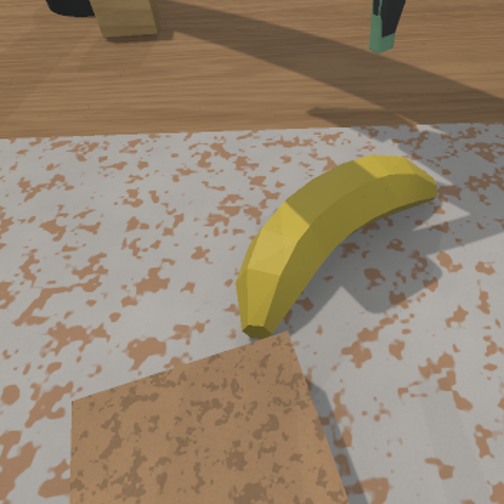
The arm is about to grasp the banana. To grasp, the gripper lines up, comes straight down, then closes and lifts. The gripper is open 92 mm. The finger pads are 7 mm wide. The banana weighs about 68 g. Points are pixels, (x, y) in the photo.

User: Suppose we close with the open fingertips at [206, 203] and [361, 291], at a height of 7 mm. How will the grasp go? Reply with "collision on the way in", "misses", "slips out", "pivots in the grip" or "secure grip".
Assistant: secure grip
